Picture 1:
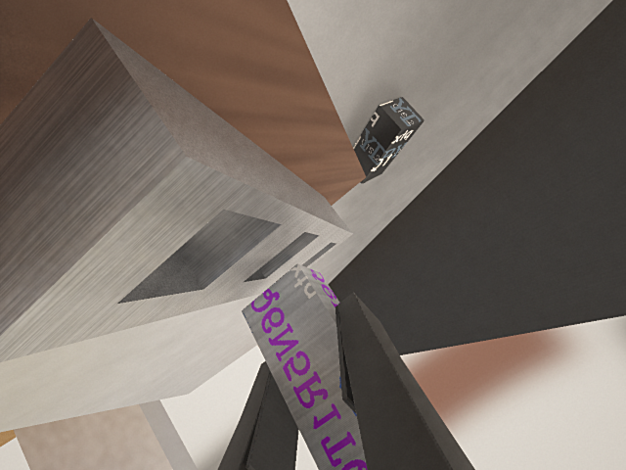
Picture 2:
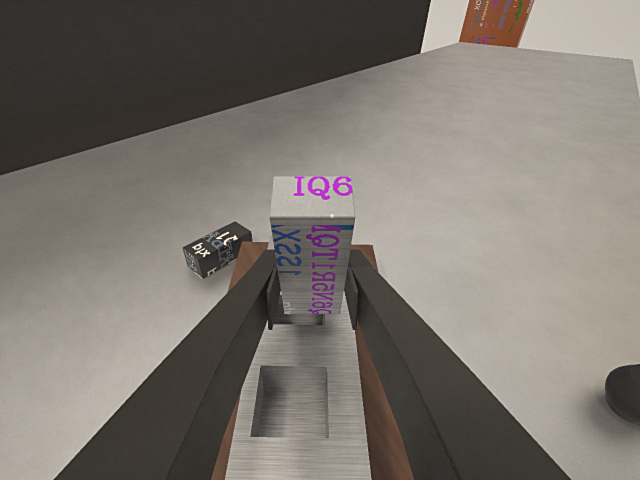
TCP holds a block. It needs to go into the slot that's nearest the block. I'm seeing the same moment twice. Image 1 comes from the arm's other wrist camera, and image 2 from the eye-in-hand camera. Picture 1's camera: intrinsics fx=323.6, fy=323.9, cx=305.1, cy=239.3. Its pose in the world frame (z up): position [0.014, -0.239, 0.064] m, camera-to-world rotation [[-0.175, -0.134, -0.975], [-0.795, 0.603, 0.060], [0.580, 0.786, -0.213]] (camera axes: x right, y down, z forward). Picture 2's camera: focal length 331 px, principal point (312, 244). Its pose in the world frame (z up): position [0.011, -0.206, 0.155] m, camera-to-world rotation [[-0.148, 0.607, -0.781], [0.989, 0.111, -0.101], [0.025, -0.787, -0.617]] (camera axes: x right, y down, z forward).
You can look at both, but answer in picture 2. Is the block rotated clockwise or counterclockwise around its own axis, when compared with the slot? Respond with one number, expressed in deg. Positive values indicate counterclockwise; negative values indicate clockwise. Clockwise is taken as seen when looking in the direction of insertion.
0.7
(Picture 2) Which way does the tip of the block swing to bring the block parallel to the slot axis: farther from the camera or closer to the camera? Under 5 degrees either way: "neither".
Closer
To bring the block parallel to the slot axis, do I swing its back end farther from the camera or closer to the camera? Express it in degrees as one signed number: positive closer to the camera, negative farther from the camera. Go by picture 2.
-15.6
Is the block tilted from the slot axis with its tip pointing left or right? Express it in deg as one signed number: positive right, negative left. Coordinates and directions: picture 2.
1.5
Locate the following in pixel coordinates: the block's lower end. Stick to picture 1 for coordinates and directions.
(282, 290)
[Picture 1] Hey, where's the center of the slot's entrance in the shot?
(283, 257)
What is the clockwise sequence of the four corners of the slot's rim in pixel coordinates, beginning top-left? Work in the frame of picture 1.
(242, 282), (304, 231), (319, 235), (265, 278)
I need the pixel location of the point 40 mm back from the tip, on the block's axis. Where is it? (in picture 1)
(354, 416)
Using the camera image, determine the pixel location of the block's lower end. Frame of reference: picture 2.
(312, 297)
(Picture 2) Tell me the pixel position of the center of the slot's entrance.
(297, 309)
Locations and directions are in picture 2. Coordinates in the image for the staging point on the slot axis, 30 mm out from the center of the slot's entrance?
(296, 256)
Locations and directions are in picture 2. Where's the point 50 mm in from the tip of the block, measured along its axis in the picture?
(312, 220)
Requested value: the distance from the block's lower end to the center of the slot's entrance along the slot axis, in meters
0.0079 m
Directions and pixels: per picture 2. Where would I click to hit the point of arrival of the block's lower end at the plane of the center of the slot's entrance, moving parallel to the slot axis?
(311, 309)
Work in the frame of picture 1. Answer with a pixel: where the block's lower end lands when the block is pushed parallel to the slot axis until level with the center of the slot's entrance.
(268, 269)
